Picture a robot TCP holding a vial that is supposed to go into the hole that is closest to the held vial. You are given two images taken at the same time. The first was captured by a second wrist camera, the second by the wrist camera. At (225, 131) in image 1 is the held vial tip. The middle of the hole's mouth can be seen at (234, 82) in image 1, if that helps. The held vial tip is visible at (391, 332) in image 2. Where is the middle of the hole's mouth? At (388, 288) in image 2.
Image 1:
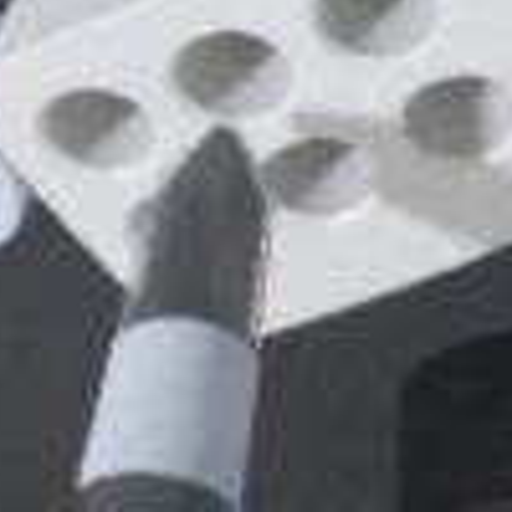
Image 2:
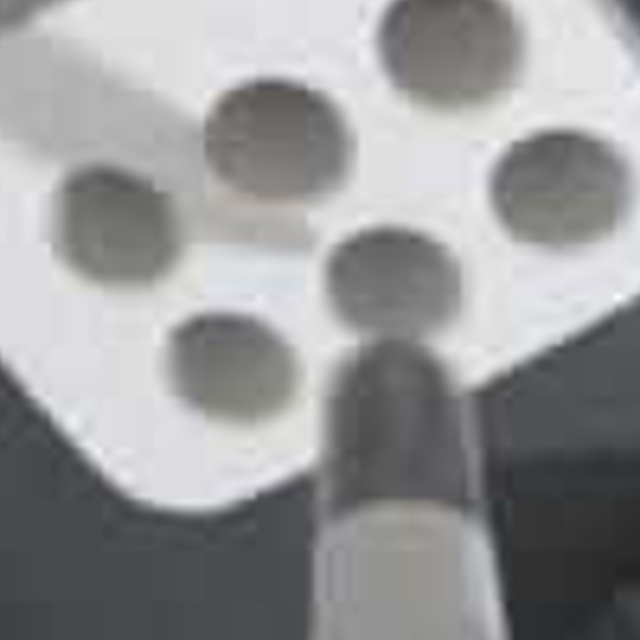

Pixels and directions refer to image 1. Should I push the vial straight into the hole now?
Yes. It's lined up and straight, so push it straight in.
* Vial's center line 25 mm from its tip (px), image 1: (200, 277)
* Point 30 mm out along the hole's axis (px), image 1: (205, 247)
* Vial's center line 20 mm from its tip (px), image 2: (396, 445)
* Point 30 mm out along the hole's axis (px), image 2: (396, 449)
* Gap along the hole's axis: 10 mm
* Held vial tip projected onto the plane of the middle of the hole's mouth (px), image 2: (389, 286)
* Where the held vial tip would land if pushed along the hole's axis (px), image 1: (233, 83)
